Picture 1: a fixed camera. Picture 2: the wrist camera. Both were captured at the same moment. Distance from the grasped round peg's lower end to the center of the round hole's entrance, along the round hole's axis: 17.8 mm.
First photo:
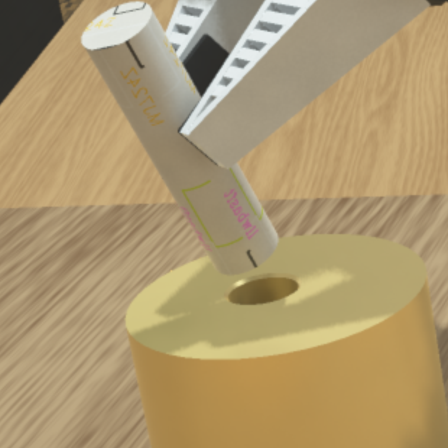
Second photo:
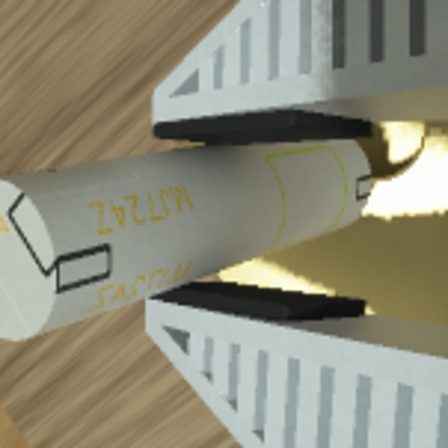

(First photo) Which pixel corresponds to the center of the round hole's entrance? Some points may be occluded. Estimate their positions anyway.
(262, 288)
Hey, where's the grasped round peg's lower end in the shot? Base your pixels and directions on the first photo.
(245, 250)
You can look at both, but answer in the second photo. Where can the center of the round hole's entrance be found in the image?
(373, 129)
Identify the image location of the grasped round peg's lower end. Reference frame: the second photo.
(325, 179)
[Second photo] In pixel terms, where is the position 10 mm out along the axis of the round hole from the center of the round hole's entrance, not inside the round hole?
(370, 127)
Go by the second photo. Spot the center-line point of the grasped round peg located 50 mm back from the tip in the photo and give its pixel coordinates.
(164, 219)
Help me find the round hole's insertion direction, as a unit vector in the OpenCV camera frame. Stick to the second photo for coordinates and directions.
[0.32, -0.06, 0.95]
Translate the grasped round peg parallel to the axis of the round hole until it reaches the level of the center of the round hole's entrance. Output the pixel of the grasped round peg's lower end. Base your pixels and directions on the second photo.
(336, 177)
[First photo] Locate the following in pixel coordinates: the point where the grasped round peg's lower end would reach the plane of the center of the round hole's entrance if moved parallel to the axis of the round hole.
(256, 306)
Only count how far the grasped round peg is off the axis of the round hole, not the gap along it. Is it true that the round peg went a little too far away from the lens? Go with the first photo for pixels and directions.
No
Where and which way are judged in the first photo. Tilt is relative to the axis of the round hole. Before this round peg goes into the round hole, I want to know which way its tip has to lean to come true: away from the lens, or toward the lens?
Toward the lens
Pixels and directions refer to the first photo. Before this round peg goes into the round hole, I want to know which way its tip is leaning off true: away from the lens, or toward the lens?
Away from the lens
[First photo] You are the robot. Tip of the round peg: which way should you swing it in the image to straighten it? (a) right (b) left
b
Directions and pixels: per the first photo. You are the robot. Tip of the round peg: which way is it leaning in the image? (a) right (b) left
a
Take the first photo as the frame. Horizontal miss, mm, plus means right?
-2.9 mm
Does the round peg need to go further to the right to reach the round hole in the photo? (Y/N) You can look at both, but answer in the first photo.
Y
